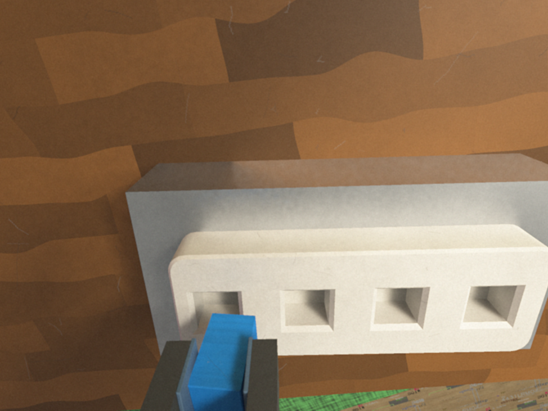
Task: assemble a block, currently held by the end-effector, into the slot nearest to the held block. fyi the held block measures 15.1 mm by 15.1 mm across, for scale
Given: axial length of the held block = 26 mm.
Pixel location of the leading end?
(235, 328)
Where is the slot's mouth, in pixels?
(216, 313)
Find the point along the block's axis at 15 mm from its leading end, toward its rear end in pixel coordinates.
(225, 368)
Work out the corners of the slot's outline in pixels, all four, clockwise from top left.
(191, 295), (237, 294), (240, 330), (196, 331)
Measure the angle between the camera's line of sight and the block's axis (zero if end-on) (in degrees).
52
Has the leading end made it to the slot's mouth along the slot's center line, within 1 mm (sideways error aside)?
No
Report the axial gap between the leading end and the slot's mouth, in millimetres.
7.7
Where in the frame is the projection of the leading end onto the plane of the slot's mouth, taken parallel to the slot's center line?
(238, 313)
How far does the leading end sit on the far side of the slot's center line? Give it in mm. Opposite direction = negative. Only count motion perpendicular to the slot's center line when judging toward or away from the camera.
-1.8
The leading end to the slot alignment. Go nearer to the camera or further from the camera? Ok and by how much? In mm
1.8 mm further
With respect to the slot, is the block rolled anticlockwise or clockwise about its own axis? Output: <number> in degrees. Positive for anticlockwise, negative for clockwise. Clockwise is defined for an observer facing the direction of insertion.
0
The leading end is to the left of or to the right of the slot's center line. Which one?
Right
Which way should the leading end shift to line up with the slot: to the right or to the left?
Left
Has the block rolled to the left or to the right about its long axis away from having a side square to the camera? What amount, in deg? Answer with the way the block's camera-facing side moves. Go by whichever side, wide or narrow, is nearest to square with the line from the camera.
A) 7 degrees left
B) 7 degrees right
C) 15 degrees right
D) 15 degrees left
D
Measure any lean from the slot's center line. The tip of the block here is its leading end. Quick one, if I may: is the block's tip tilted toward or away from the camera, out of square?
Toward
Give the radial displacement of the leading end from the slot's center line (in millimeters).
8.2
